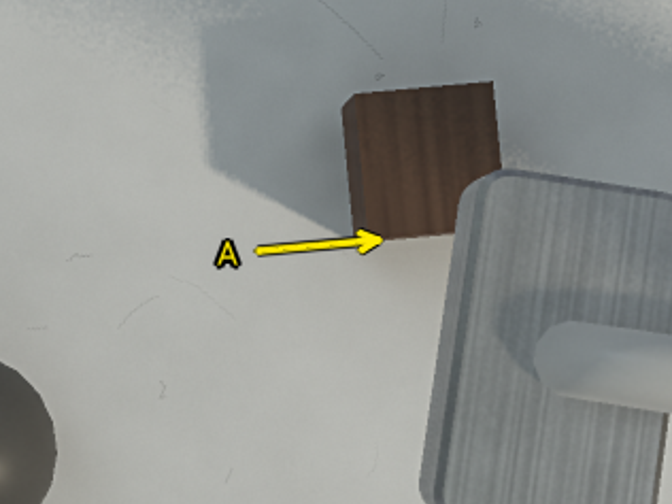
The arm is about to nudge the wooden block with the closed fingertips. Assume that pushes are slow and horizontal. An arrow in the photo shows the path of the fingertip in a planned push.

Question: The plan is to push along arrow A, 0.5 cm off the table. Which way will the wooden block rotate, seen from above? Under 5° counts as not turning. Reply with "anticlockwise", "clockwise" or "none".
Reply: anticlockwise
